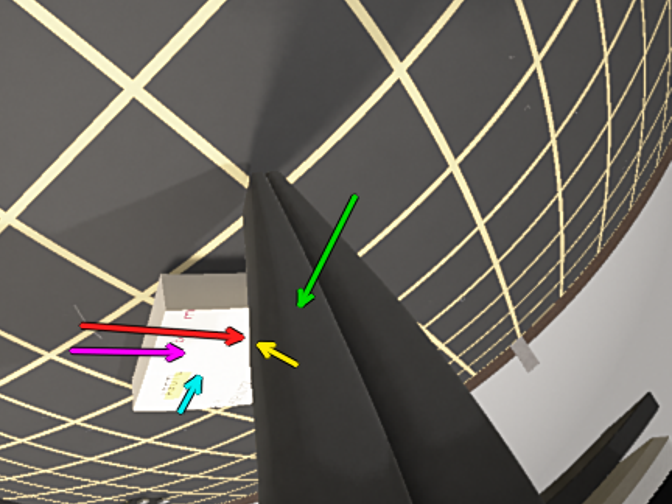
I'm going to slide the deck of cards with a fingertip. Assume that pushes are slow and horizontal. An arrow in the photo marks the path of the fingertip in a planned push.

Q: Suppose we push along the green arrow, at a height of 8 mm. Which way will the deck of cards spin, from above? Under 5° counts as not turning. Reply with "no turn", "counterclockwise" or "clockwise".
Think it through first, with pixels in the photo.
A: The push goes from (354, 196) to (300, 304).
In the photo, it goes mostly down.
The center of mass is at (216, 351).
The push's line passes right of the center of mass.
Pushing down, right of the center of mass, turns it clockwise.
Answer: clockwise
